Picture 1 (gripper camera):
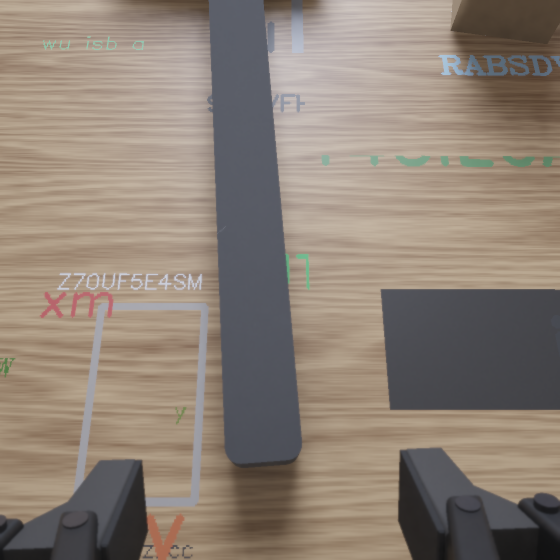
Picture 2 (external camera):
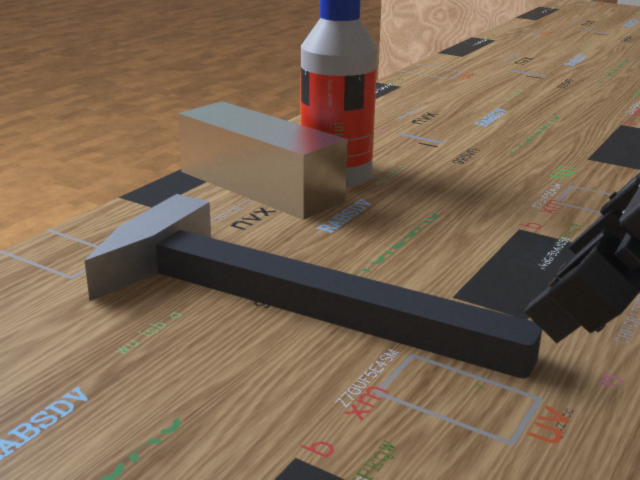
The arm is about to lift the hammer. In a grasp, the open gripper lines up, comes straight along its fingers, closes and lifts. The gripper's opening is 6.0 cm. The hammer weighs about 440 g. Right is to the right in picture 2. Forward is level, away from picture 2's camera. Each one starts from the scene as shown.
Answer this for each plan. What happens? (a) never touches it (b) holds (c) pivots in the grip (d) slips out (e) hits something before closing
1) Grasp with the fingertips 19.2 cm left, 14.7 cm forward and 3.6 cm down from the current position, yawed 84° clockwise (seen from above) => b
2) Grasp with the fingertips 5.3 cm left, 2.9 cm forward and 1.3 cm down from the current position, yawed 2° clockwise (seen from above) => a
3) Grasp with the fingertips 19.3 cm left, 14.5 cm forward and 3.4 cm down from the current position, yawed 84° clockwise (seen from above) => b
